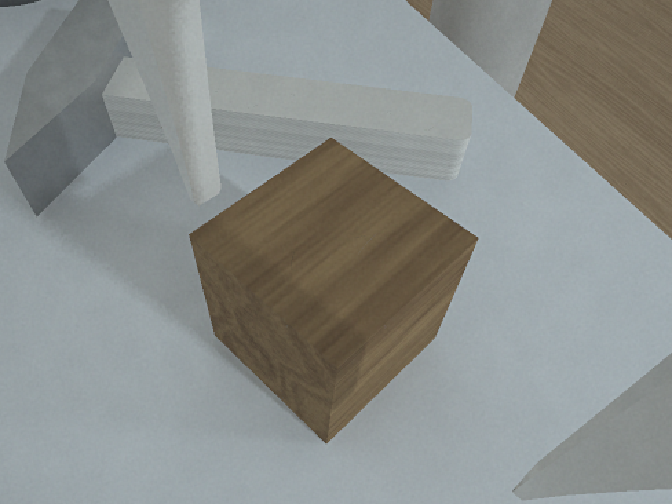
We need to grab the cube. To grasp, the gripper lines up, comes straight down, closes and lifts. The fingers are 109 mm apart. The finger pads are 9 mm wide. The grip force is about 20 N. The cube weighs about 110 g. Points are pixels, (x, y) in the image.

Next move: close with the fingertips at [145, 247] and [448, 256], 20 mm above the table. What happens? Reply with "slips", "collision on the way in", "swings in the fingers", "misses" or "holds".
slips
